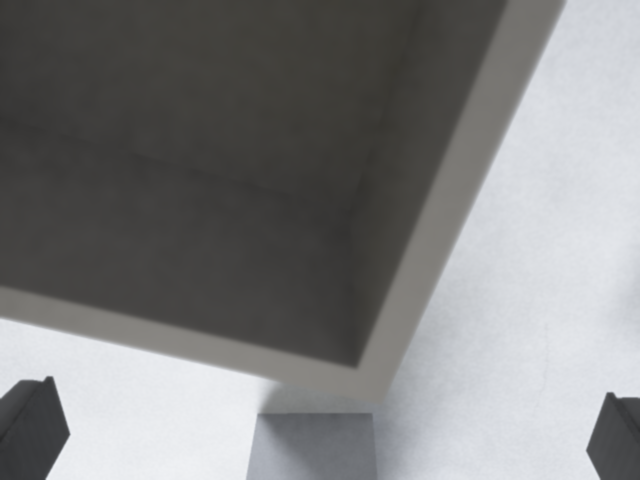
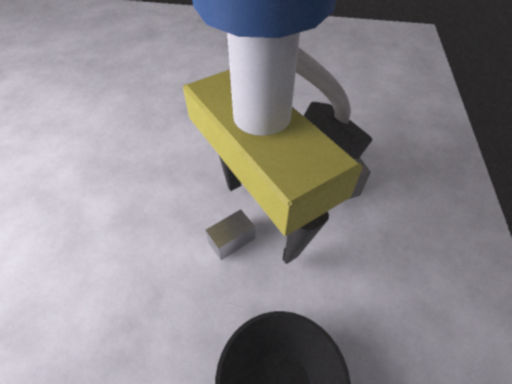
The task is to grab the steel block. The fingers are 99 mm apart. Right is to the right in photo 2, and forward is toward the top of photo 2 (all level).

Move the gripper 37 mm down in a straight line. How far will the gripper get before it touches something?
About 13 mm
